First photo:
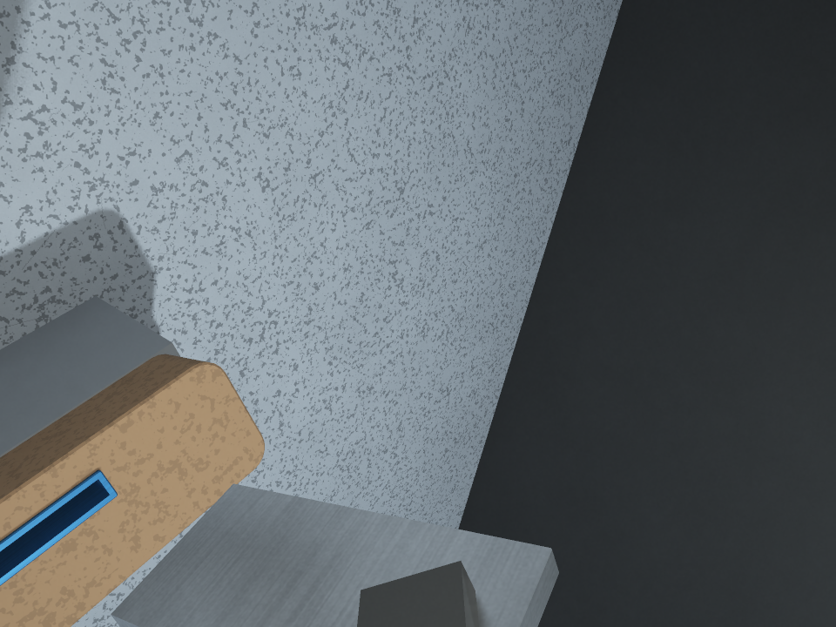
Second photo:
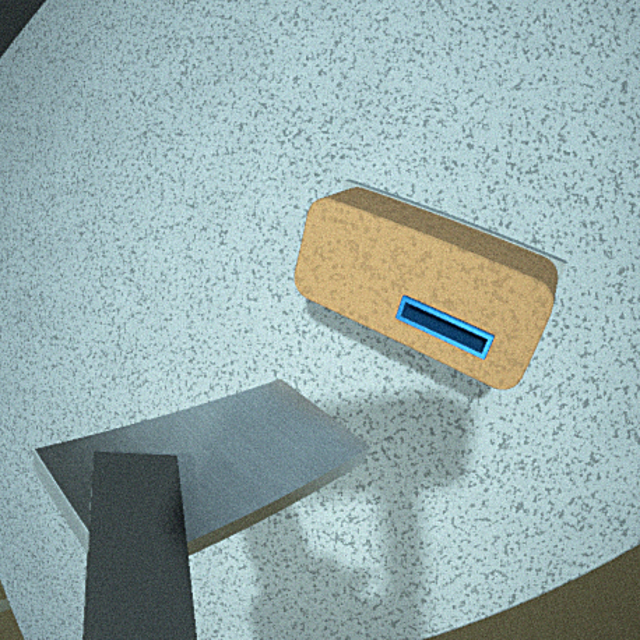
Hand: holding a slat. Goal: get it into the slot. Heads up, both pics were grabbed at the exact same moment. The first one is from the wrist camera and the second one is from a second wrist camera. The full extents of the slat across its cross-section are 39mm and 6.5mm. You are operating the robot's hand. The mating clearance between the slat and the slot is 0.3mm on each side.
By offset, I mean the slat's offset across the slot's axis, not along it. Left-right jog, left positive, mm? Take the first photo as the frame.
8.7 mm
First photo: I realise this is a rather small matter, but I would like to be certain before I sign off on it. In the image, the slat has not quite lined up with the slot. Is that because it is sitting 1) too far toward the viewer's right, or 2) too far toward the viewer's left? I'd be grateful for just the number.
1
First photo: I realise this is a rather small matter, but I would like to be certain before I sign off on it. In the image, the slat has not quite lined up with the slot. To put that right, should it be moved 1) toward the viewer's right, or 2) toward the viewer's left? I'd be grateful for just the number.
2
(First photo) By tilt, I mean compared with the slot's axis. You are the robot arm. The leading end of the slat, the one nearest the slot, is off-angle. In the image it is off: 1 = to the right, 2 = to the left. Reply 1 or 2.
2
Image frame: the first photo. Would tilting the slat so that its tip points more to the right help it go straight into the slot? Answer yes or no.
yes
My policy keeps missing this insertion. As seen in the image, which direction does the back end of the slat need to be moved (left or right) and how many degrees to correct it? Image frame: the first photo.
Left, 13 degrees
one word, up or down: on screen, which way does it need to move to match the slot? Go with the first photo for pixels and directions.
down
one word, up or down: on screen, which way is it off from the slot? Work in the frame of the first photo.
up
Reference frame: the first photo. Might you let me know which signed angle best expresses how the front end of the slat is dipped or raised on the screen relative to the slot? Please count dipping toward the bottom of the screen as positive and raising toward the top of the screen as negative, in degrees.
+2°
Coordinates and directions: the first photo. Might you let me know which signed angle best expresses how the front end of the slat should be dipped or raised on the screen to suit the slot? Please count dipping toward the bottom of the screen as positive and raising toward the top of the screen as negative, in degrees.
-2°
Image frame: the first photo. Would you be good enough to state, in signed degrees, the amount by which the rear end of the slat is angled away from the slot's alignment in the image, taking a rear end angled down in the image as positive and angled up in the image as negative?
-2°
